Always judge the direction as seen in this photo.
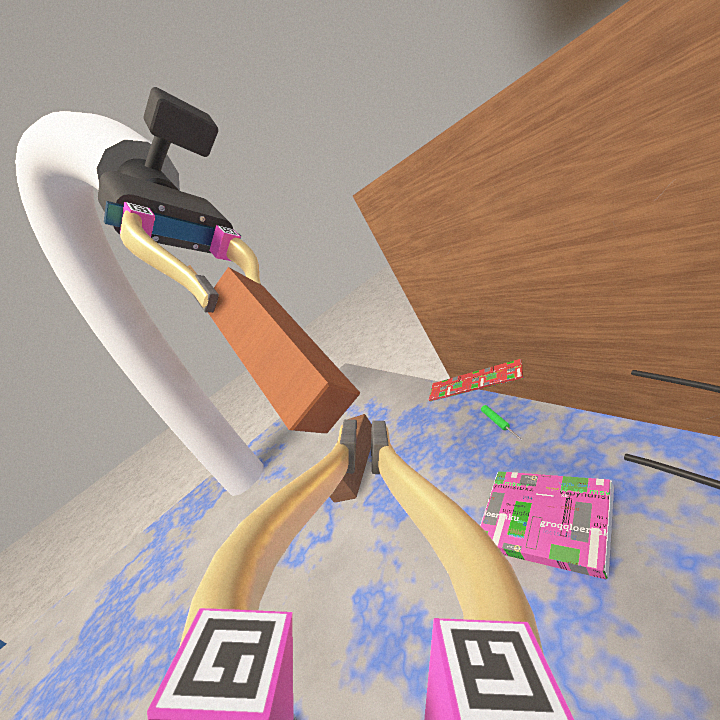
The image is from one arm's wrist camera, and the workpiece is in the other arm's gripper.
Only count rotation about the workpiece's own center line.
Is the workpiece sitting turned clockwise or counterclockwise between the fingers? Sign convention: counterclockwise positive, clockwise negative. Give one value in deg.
-19
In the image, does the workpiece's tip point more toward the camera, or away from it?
Toward
